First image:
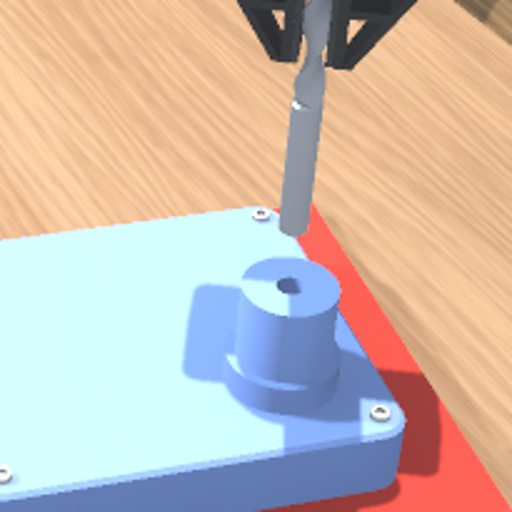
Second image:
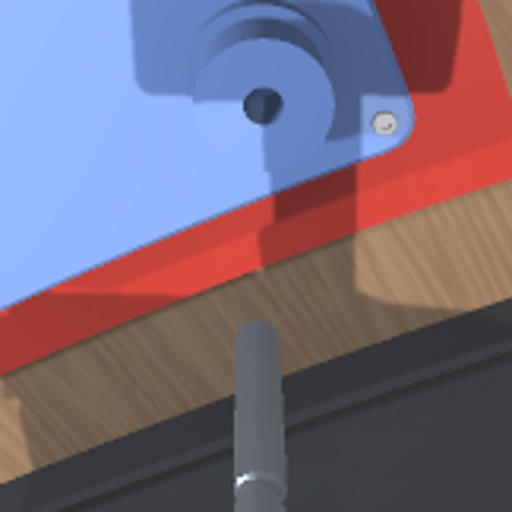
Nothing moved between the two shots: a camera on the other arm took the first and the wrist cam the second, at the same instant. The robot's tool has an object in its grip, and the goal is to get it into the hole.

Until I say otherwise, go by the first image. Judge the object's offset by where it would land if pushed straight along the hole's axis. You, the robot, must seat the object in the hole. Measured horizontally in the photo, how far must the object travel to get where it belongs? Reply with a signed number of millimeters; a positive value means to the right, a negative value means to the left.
+0.8 mm
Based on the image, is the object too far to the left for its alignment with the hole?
Yes
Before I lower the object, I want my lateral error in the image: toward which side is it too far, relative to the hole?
The left.
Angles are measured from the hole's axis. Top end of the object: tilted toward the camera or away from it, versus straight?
Toward
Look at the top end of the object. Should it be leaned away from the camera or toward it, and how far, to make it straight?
Away from the camera, 5 degrees
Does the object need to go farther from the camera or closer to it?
Farther from the camera, by 21.1 mm.
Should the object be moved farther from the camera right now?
Yes
